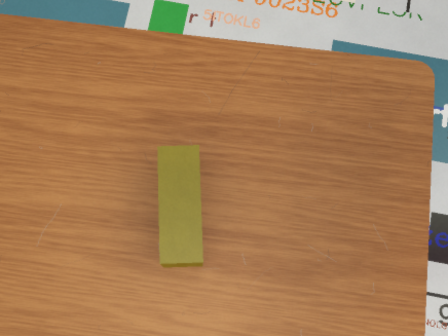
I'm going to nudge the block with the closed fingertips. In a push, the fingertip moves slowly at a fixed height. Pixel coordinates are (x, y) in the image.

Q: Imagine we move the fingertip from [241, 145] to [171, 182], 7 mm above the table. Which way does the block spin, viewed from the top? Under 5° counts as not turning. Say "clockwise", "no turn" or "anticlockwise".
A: anticlockwise
